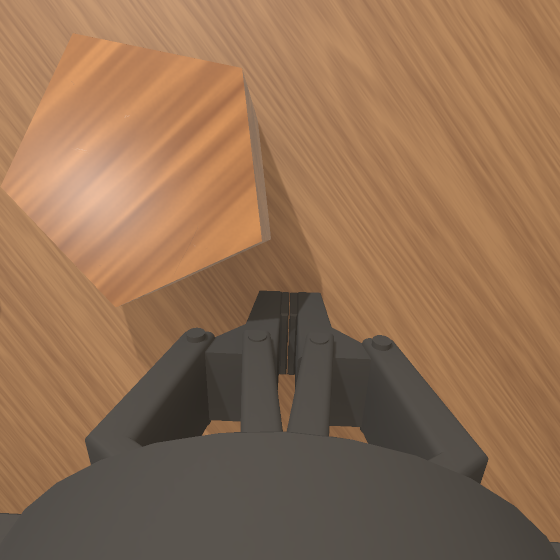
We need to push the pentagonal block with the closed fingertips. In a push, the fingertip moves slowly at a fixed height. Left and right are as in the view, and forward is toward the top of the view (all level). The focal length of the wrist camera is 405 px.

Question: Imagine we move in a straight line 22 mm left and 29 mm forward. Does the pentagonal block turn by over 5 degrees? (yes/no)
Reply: no

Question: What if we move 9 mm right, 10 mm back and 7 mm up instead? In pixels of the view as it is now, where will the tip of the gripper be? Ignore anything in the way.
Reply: [318, 356]

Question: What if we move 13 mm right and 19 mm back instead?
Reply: [329, 379]

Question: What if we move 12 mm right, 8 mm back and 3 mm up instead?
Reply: [326, 348]

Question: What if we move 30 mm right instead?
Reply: [381, 321]
